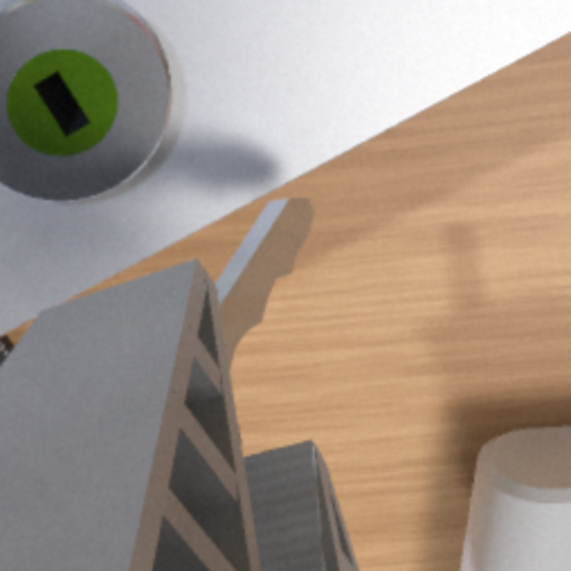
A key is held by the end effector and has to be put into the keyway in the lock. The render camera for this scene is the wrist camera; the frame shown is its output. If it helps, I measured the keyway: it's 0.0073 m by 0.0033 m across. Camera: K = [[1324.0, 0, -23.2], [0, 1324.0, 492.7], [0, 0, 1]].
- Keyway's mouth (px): (62,104)
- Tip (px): (301,206)
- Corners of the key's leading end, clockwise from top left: (287,201), (307,198), (314,212), (294,214)
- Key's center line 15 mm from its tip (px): (246,291)
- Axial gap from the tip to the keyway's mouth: 2.2 mm
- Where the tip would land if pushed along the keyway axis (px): (298,198)
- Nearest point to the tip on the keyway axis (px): (62,111)
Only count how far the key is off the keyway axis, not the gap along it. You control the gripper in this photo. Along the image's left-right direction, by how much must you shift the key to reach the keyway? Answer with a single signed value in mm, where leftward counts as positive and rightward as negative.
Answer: +24.5 mm
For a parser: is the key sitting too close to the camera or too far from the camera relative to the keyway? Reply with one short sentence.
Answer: It is too far from the camera.
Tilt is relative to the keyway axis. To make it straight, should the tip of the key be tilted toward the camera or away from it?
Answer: The tip should be tilted 11° away from the camera.
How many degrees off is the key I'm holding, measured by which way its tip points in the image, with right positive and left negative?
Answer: 32°
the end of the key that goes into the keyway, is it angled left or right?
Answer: right
